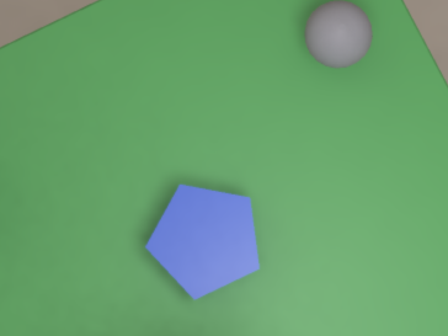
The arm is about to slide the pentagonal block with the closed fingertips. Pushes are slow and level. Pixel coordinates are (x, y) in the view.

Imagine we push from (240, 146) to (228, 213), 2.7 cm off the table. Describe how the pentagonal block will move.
It slides, and turns clockwise by about 15° (seen from above).
